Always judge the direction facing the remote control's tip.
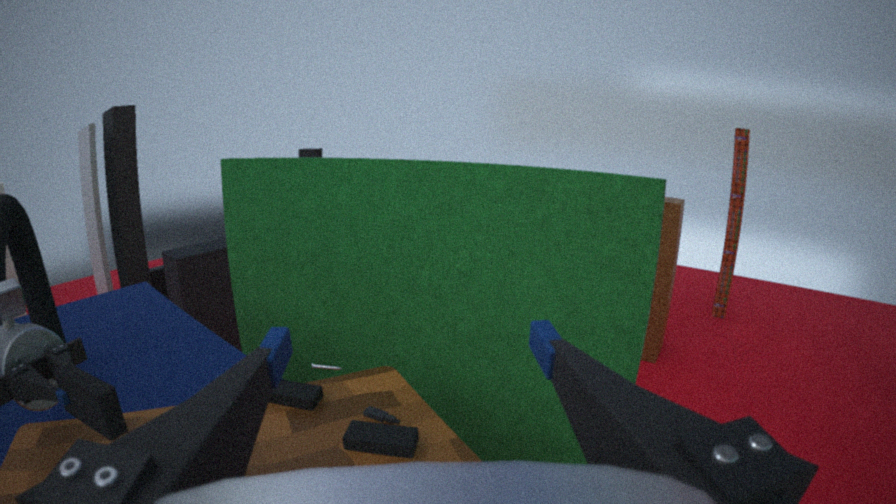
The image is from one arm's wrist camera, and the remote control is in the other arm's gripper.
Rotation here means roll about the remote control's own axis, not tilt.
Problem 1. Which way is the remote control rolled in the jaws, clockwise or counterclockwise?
clockwise
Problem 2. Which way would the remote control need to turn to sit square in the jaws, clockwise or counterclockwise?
counterclockwise
